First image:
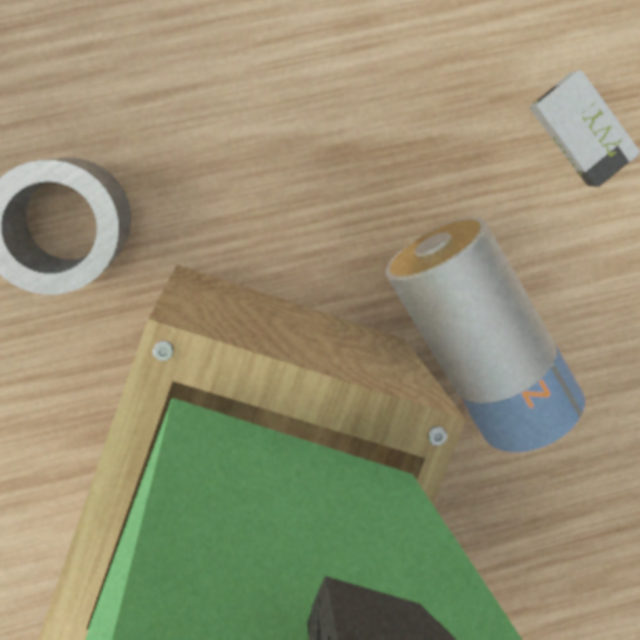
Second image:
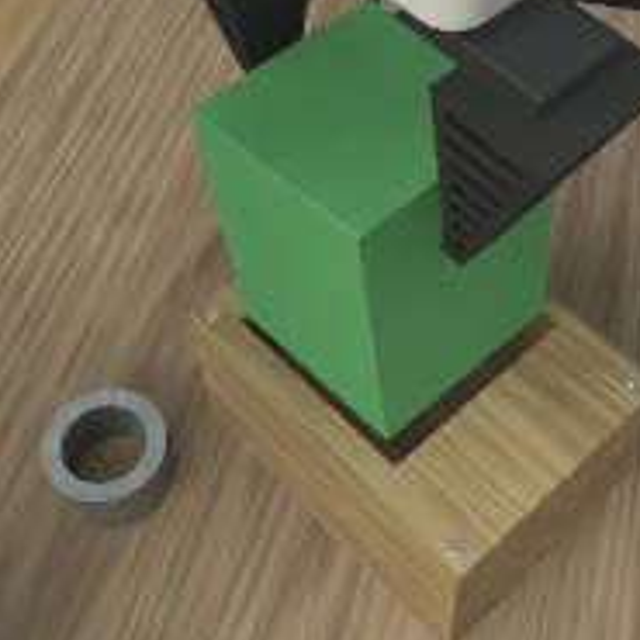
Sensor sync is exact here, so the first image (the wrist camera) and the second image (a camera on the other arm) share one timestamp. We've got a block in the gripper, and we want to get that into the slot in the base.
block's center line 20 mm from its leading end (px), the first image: x=256, y=625
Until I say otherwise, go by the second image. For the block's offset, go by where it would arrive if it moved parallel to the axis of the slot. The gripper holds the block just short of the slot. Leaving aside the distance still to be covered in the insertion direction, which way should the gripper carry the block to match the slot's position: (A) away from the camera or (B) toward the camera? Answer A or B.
A
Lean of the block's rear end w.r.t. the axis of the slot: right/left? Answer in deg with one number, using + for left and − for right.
4.2
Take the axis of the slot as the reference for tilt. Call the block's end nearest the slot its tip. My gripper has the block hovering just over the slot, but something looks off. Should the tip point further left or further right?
Further left.
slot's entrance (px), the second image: x=397, y=322
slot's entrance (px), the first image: x=257, y=542
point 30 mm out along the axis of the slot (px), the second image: x=397, y=257
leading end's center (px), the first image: x=251, y=561
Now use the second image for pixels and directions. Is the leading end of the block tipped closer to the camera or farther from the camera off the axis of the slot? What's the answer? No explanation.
closer
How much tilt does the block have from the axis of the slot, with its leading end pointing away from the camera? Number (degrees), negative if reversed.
-4.5
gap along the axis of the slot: 6.6 mm
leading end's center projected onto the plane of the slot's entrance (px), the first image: x=251, y=540
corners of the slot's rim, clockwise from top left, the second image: x=239, y=320, x=399, y=200, x=557, y=324, x=394, y=467
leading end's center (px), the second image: x=393, y=312
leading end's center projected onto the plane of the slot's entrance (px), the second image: x=393, y=325
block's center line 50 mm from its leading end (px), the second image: x=377, y=181
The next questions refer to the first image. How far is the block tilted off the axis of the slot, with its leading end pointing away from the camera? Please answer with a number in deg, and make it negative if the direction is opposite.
5.7
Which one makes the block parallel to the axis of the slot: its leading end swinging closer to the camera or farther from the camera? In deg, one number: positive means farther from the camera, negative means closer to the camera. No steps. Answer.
-5.7
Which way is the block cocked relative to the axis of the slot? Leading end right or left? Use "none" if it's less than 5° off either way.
none
